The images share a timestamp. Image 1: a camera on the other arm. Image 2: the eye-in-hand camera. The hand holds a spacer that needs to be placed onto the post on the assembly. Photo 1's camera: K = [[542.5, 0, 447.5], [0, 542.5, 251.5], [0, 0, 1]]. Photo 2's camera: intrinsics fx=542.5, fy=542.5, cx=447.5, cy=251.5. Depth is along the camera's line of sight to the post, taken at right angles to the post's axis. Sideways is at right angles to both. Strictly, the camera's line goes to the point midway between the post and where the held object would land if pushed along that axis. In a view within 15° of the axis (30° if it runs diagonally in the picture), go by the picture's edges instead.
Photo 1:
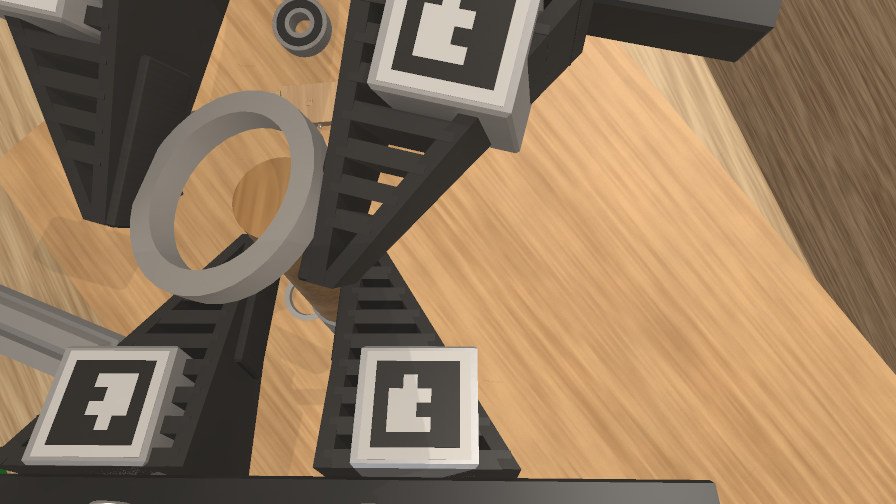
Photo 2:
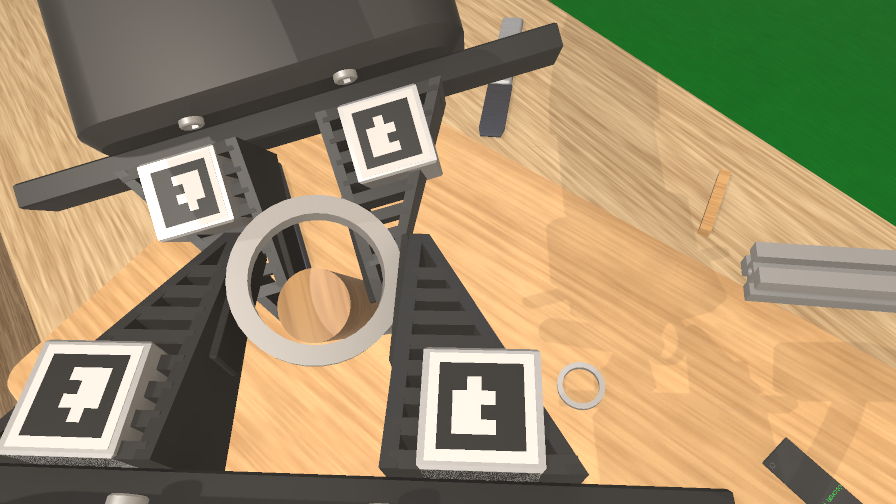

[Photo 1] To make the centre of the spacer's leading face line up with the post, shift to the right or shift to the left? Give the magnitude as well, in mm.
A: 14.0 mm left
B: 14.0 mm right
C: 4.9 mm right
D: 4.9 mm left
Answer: C
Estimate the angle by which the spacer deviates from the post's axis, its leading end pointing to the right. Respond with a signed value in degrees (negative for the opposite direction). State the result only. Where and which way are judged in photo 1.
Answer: 16
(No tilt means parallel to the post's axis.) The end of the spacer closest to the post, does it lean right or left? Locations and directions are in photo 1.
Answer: It leans right.
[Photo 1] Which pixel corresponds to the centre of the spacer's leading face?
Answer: (239, 200)
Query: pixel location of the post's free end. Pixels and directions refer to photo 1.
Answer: (278, 197)
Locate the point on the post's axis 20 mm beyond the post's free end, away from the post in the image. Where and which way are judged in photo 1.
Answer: (226, 118)
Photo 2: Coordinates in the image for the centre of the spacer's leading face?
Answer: (318, 281)
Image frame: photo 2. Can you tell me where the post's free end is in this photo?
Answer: (313, 305)
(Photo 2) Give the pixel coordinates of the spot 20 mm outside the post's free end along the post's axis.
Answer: (272, 302)
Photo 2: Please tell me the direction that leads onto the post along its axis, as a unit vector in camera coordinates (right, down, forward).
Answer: [0.08, 0.12, 0.99]
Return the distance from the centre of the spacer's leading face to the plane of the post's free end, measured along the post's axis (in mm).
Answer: 5.3 mm
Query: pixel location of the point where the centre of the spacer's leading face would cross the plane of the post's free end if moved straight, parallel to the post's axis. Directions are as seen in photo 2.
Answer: (327, 283)
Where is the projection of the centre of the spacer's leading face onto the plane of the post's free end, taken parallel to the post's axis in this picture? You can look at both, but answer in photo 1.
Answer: (252, 216)
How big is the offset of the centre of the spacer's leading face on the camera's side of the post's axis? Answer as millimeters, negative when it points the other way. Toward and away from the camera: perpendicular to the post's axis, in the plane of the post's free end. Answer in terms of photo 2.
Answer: 2.0
